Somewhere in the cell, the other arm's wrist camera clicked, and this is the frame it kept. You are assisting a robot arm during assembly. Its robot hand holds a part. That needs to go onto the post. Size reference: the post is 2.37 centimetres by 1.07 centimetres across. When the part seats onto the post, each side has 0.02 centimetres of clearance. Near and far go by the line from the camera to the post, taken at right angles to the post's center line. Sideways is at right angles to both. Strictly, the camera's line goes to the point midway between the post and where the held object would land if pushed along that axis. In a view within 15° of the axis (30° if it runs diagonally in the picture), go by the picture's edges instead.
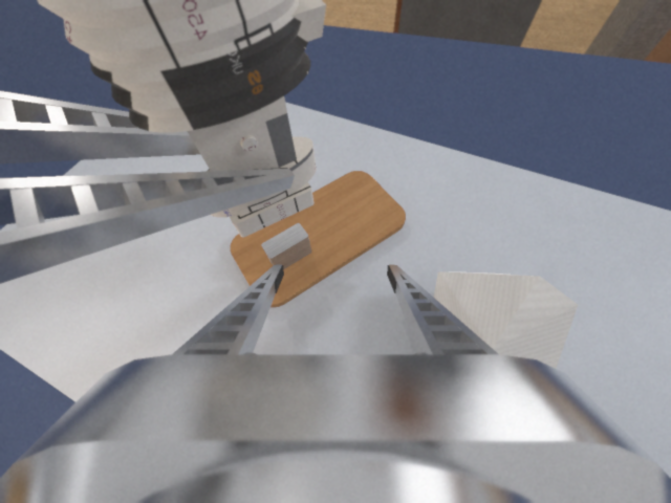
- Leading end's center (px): [269, 203]
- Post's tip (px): [285, 240]
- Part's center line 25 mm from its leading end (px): [254, 163]
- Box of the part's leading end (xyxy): [224, 171, 315, 238]
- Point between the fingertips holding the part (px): [274, 159]
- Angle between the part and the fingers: 61.4°
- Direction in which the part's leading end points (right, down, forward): [0.03, 0.45, 0.89]
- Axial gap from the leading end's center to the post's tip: 30 mm
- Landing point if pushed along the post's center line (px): [282, 237]

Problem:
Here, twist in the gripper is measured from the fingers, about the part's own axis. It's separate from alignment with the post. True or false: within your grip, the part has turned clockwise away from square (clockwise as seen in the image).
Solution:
True

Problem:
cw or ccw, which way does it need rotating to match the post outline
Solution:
ccw

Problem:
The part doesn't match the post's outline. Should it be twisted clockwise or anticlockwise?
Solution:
anticlockwise

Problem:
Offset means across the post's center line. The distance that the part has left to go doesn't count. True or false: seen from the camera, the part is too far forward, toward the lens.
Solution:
False

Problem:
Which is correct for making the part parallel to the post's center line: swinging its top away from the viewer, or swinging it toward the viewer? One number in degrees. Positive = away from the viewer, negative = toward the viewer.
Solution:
+1.7

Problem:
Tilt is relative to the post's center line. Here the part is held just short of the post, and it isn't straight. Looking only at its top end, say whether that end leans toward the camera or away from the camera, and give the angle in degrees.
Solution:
Toward the camera, 1.7°

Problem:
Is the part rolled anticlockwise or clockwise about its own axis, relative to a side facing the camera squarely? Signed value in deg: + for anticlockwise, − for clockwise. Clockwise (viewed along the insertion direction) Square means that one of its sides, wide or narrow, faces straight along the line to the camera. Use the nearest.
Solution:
+6.5
